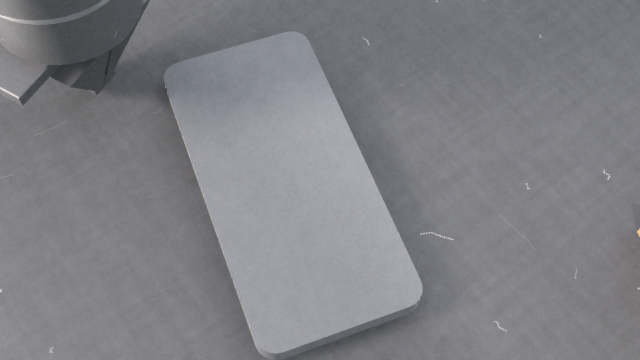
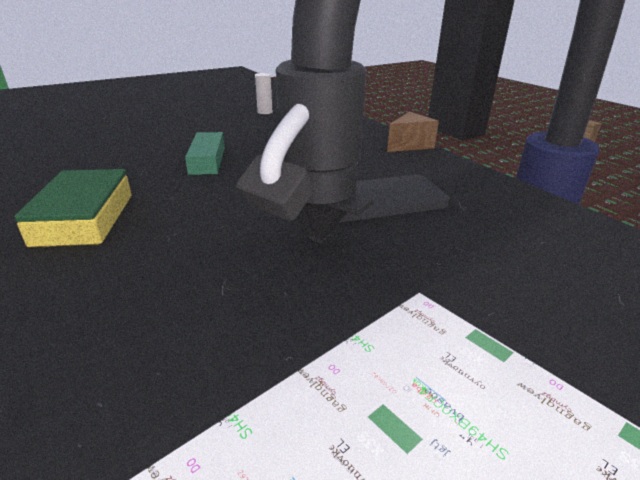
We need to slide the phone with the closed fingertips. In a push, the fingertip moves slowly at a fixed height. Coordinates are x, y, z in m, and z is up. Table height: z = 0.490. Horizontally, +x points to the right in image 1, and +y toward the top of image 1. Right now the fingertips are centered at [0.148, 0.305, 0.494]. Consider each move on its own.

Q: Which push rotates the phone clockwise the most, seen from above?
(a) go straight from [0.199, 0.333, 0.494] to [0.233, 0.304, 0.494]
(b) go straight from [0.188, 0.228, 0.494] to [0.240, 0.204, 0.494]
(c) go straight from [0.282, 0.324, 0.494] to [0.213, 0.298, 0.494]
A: (a)

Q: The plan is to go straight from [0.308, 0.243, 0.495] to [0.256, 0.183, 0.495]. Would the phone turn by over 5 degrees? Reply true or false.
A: true

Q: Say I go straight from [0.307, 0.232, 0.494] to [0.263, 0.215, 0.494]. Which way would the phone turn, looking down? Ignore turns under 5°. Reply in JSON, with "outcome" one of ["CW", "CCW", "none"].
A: {"outcome": "CW"}
